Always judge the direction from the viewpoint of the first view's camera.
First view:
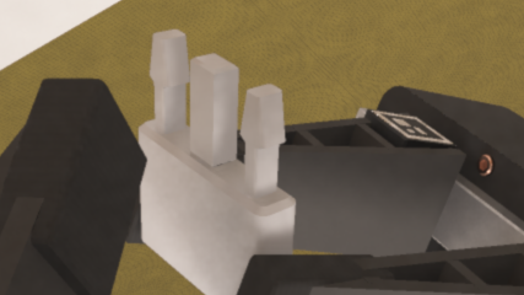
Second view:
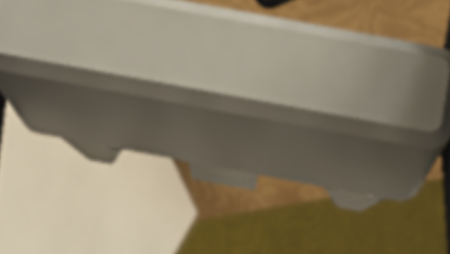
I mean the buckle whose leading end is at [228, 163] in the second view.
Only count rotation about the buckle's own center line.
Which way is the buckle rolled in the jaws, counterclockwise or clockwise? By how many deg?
counterclockwise, 10 deg
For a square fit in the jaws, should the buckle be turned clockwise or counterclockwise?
clockwise
